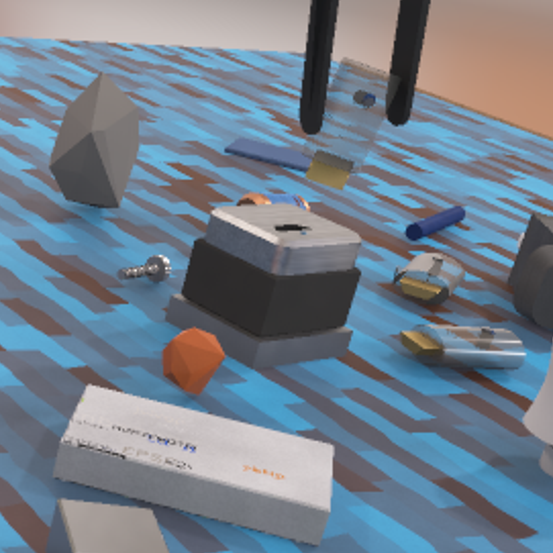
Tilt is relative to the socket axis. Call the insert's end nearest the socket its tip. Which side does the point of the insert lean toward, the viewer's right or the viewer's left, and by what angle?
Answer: The viewer's left, 8°
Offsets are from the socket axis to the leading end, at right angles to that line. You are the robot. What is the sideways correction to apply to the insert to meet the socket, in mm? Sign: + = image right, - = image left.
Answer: -5.2 mm
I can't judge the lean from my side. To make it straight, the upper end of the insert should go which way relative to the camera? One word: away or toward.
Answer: toward
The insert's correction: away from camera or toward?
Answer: Toward the camera.
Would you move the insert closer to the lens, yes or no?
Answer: Yes
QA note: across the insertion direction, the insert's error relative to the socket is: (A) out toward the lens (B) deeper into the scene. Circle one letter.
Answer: B
